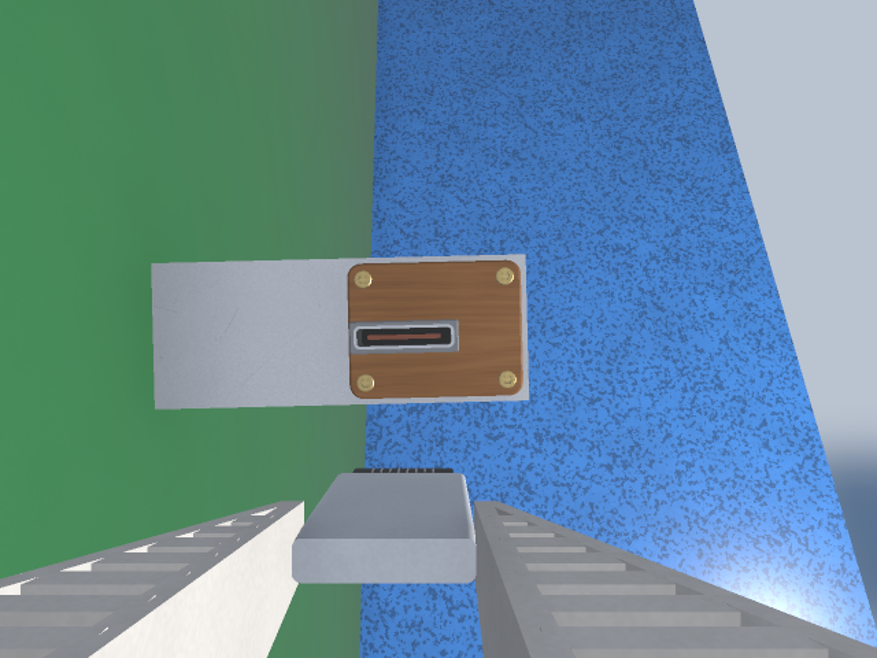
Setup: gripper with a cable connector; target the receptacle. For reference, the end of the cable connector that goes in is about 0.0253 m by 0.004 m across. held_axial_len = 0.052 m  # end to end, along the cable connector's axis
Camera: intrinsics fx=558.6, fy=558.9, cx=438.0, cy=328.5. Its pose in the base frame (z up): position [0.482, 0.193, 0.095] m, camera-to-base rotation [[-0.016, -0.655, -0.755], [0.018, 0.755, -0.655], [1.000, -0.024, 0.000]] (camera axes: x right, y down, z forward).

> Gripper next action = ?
Move the cable connector 0.7 mm left and 35.2 mm up in the image. Then push it straight in.

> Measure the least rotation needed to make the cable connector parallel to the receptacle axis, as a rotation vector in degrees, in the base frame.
[0, 0, 0]

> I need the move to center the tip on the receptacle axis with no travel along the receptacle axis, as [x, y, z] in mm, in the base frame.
[23.1, -26.6, 0.1]

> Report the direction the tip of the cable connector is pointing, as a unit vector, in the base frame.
[-0.76, -0.66, 0.00]
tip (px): (403, 476)
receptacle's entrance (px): (403, 336)
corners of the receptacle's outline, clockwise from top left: (356, 329), (450, 326), (451, 344), (356, 346)
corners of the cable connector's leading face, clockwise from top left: (354, 468), (453, 468), (453, 483), (354, 483)
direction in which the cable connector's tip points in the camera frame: [0.00, 0.00, 1.00]
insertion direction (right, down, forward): [0.00, 0.00, 1.00]
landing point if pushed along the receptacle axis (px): (406, 464)
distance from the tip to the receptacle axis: 35.2 mm
